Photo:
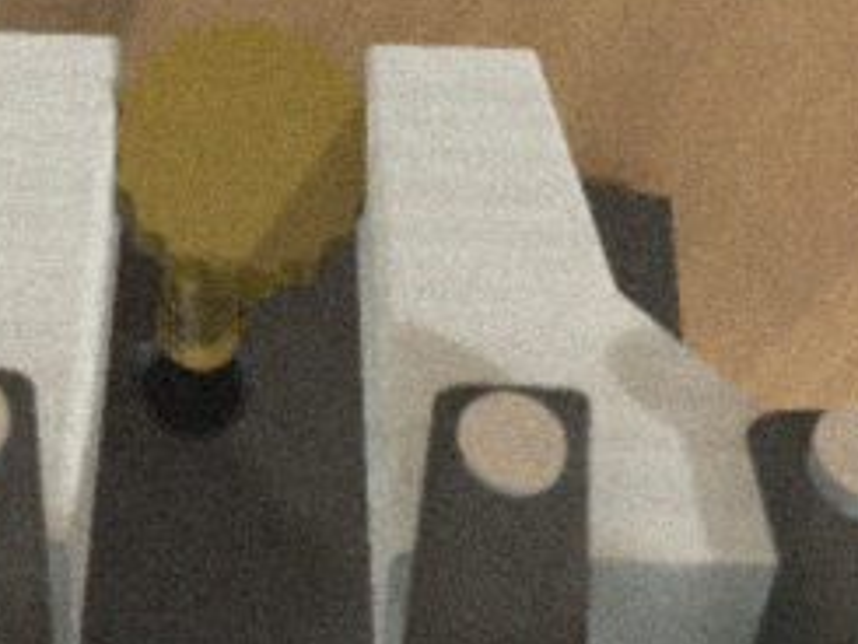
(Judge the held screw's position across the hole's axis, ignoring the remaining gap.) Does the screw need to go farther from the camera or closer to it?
Closer to the camera, by 2.5 mm.

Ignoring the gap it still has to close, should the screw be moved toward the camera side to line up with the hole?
Yes

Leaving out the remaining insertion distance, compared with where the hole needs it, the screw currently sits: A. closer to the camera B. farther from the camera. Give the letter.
B

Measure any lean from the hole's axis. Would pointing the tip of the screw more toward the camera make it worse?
No

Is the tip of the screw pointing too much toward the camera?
No
